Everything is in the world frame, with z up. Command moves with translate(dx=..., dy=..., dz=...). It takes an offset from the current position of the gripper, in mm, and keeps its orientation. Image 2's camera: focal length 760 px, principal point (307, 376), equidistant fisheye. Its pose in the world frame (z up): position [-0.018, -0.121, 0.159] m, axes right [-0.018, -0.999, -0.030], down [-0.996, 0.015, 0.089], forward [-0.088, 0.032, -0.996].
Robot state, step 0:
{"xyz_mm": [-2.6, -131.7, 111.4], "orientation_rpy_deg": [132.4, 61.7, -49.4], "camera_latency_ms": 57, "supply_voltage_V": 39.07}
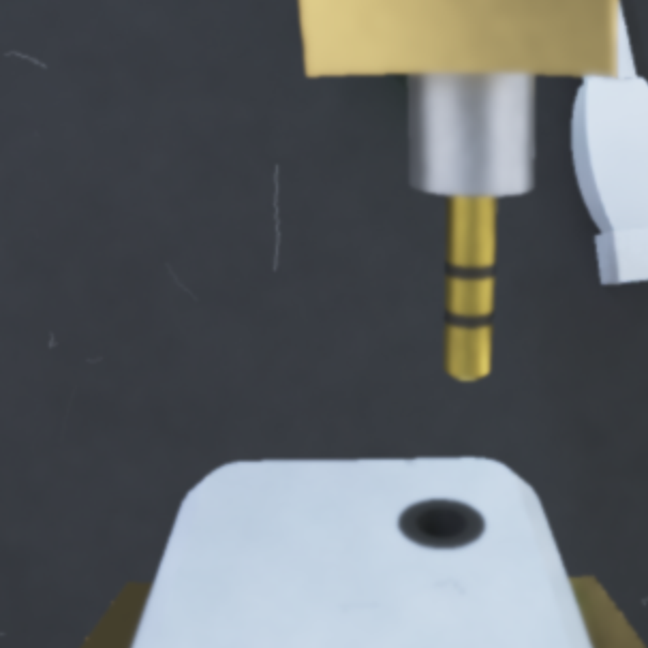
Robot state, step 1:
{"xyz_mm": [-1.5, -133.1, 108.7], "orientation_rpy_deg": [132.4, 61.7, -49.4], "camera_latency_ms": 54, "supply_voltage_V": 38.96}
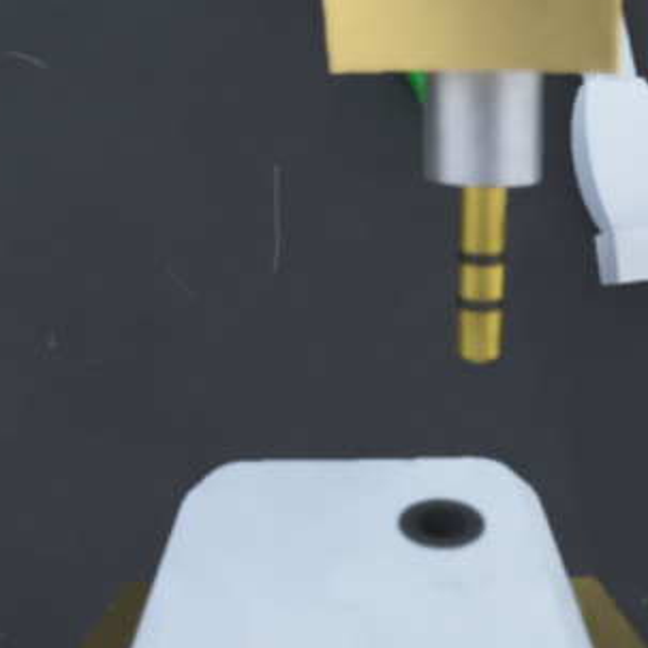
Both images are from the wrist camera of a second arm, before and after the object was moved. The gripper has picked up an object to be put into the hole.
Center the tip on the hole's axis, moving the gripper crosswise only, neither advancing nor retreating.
translate(dx=-2.5, dy=3.5, dz=7.1)
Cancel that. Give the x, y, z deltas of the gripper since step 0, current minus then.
[1.1, -1.4, -2.7]
